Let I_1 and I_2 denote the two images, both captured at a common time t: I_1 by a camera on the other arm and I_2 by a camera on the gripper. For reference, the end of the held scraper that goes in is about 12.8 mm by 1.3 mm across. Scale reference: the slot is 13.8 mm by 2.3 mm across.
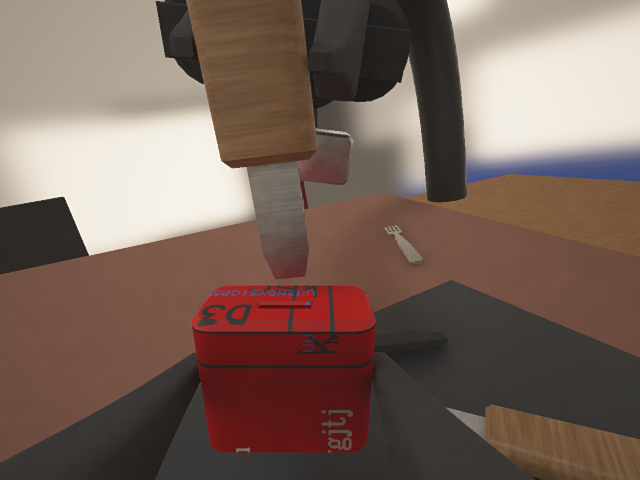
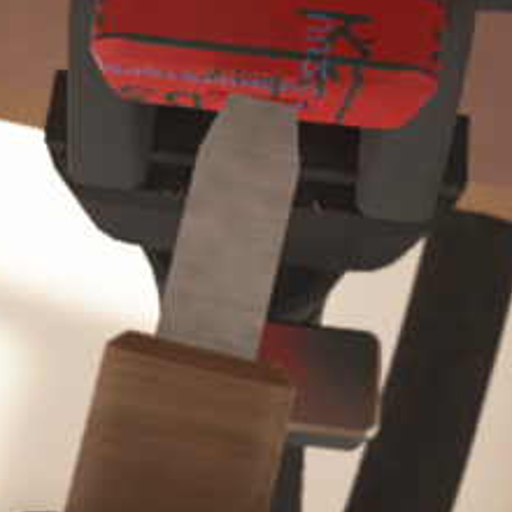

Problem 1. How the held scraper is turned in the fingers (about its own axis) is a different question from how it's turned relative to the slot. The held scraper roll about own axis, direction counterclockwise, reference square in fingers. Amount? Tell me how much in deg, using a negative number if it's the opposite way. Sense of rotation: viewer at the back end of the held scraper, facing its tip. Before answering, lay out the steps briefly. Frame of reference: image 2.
Across its tip, its midline runs from (230, 92) to (296, 108)
Square in the fingers, that would run from (230, 92) to (296, 107)
So it's rolled about 2° clockwise
Answer: -2
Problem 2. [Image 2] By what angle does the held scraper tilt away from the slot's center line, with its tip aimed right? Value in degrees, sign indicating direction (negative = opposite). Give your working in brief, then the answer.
Tip at (263, 100)
30 mm back along its center line: (208, 330)
If it were straight, that would be at (236, 335)
The difference has a component of 27.7 px left
At about 8.08 px/mm, that's 27.7 / 8.08 = 3.4 mm
Its back end leans asin(3.4 / 30) = 7° that way, so its tip points right
Answer: 7
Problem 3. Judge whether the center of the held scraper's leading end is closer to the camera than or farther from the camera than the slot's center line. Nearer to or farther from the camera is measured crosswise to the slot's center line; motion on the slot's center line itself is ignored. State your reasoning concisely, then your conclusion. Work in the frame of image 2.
Image 2: tip at (263, 100), slot at (259, 100)
Image 1: tip at (290, 277), slot at (285, 304)
Let g be the gap along the axis, d the offset away from image 2's camera, and s the offset to the right in image 2
s ≈ 0.6 mm
In image 2 it looks -0.1 mm out along the axis: 0.95 g + 0.31 d = -0.1
In image 1 it looks 7.5 mm out along the axis: 0.86 g - 0.5 d - 0.07 s = 7.5
Solving: g = 3.1 mm, d = -9.8 mm
Answer: closer
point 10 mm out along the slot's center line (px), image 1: (283, 269)
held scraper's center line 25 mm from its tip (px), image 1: (276, 191)
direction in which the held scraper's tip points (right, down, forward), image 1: [0.11, 0.94, 0.33]
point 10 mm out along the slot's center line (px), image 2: (251, 169)
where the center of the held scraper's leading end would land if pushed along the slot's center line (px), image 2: (266, 76)
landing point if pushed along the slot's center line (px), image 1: (290, 287)
